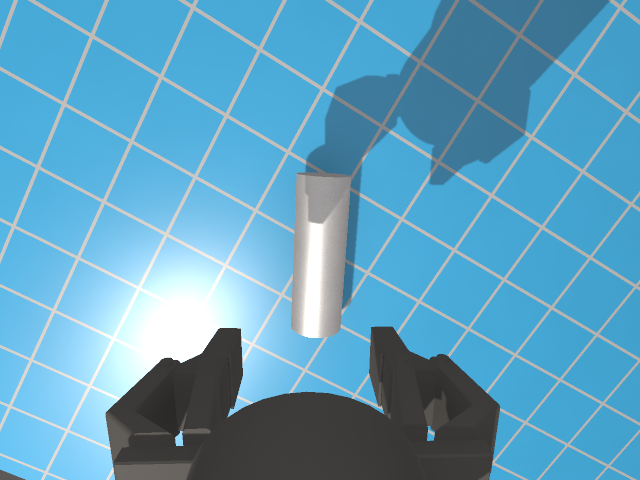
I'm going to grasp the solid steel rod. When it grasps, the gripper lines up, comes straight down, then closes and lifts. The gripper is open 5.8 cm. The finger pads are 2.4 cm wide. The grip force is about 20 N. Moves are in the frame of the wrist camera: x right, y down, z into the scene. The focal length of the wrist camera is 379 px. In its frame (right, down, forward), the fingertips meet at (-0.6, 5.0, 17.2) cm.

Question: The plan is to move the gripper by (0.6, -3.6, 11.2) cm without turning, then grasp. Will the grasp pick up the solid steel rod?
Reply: Yes

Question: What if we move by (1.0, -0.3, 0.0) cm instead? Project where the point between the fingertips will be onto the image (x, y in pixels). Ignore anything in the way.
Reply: (328, 344)

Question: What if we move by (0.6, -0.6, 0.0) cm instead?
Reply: (319, 338)
